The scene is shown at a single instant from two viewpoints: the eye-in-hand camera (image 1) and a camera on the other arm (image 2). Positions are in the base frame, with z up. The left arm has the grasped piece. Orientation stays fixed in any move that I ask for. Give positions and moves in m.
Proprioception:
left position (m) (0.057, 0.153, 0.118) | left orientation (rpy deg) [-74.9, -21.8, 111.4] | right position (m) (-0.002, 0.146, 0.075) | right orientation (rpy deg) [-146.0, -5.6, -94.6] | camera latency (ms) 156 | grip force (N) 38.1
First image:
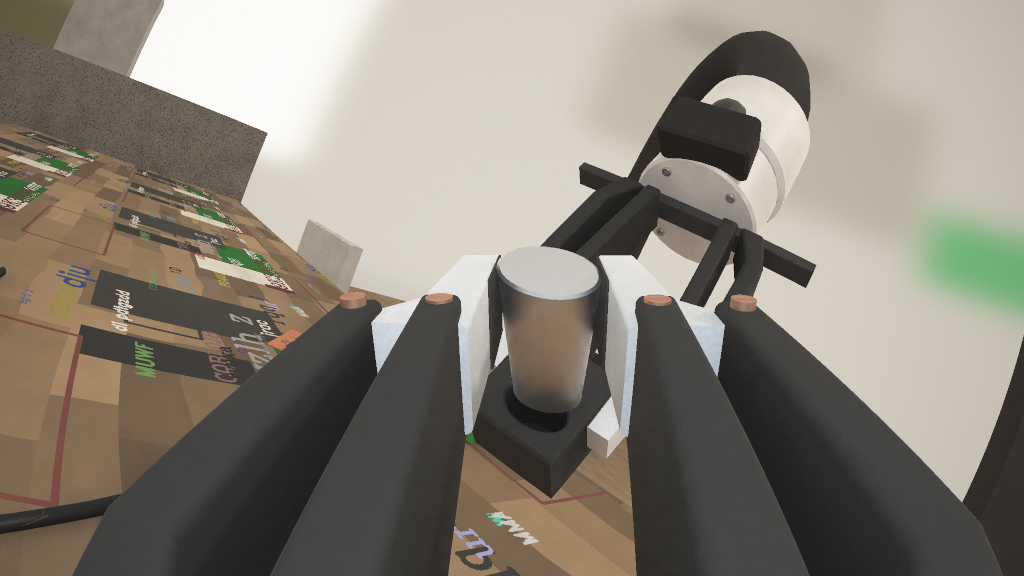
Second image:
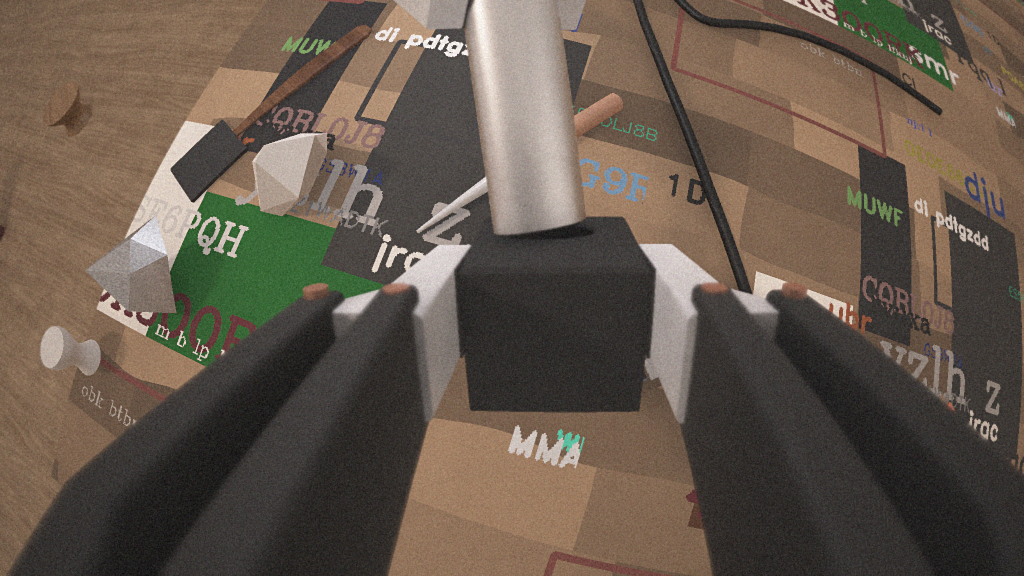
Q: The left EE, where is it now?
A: (0.057, 0.153, 0.118)
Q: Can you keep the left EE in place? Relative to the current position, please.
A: (0.000, 0.000, 0.000)
